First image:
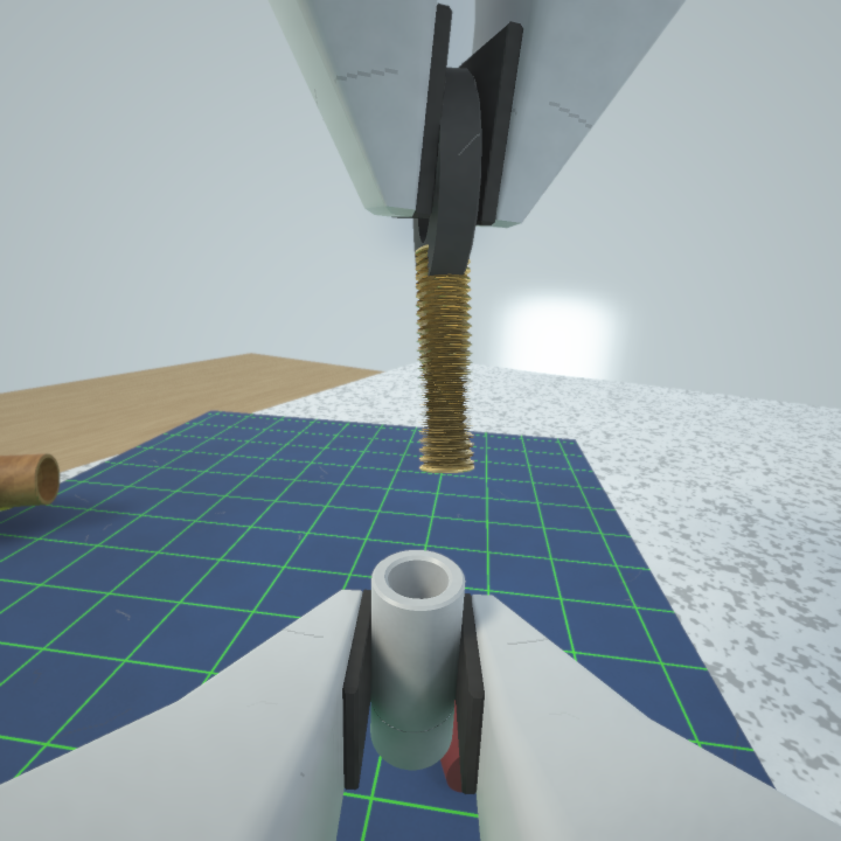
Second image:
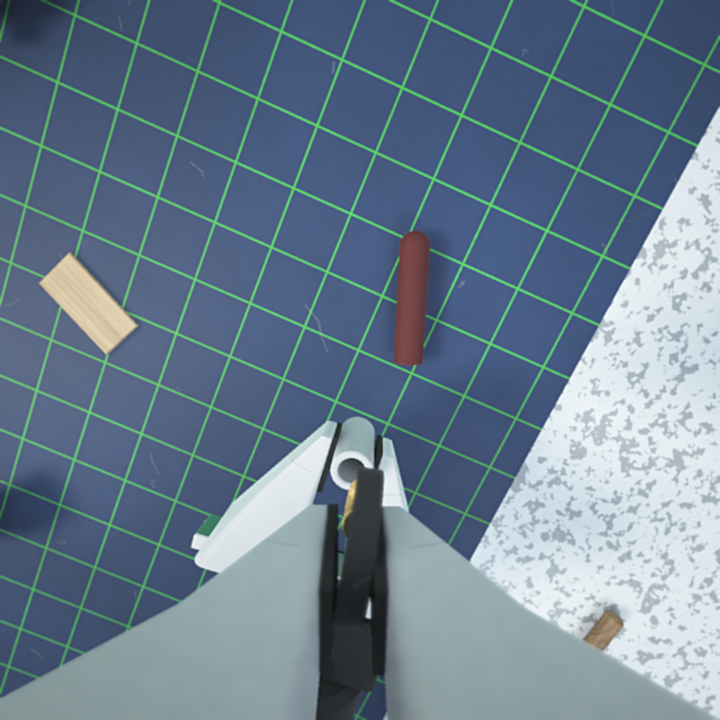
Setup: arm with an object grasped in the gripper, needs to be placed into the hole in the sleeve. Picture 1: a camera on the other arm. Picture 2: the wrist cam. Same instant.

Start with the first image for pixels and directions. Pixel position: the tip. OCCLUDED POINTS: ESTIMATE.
(447,469)
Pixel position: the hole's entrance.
(418,575)
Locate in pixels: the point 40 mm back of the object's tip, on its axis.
(440,183)
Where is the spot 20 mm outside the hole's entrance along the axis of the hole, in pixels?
(424,448)
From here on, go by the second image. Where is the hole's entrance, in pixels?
(351,471)
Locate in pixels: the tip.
(363,491)
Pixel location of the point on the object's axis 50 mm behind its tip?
(358,565)
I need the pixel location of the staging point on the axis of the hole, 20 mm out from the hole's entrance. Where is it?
(346,507)
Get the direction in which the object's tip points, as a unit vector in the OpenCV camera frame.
[0.02, 0.09, 1.00]
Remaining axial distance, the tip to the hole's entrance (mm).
16 mm
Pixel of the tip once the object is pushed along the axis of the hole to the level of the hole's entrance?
(365,465)
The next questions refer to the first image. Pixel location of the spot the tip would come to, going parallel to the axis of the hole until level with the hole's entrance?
(441,562)
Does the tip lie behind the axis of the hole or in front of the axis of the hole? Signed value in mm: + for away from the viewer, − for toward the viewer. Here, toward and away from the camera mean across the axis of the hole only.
4
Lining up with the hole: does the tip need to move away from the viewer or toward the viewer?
Toward
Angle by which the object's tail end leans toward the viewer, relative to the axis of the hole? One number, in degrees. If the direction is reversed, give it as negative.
-17
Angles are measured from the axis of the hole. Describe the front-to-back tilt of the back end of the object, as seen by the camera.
Leaning away from the camera
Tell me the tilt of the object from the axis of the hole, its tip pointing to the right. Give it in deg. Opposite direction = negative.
4
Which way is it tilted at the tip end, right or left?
right
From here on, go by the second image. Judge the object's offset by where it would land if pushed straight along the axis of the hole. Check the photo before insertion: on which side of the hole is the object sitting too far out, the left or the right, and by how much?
The right, 4 mm
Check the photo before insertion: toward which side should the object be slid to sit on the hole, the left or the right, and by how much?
The left, 4 mm
